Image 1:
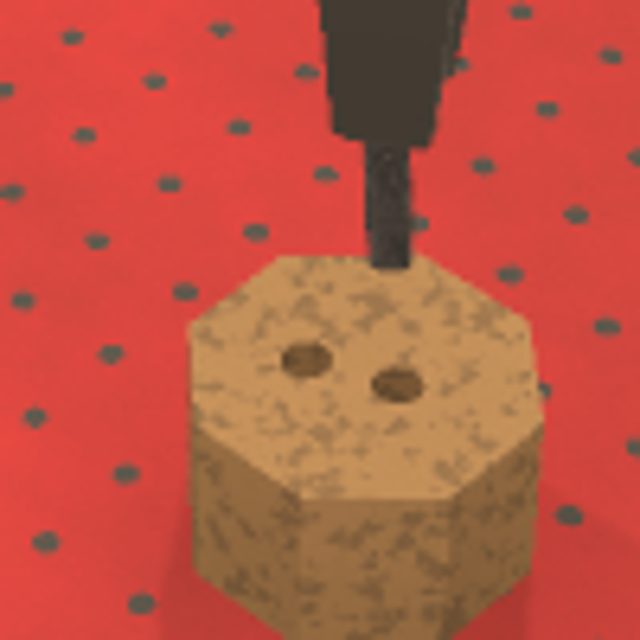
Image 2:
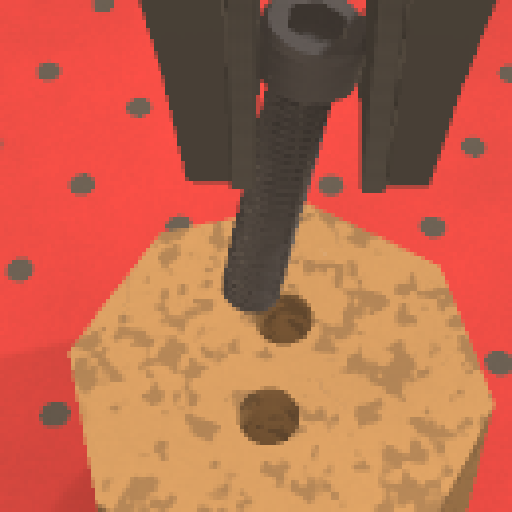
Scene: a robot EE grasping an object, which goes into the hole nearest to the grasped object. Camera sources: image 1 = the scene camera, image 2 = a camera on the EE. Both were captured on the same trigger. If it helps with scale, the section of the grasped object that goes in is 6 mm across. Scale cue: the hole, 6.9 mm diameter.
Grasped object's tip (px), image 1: (391, 260)
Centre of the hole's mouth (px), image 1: (397, 385)
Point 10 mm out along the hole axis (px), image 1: (400, 330)
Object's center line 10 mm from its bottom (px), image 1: (388, 194)
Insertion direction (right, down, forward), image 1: [0.07, 0.79, 0.60]
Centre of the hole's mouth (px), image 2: (269, 416)
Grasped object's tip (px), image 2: (250, 290)
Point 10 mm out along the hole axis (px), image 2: (269, 371)
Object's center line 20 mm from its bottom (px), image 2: (284, 152)
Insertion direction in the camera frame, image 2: [-0.03, 0.67, 0.74]
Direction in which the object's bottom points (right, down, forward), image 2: [-0.18, 0.73, 0.66]
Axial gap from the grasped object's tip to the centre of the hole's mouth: 23.8 mm
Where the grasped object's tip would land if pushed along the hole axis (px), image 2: (251, 404)
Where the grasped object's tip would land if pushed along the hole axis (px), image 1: (384, 393)
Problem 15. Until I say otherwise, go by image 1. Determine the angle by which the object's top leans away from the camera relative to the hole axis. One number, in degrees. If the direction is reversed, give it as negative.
10
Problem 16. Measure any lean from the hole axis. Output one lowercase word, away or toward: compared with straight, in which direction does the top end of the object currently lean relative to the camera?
away
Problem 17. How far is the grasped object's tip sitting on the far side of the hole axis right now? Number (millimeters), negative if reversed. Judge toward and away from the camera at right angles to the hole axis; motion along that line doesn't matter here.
-1.7
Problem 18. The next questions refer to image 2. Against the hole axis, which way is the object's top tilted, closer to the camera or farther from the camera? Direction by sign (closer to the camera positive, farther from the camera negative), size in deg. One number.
-6
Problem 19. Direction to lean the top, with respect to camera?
Toward the camera.
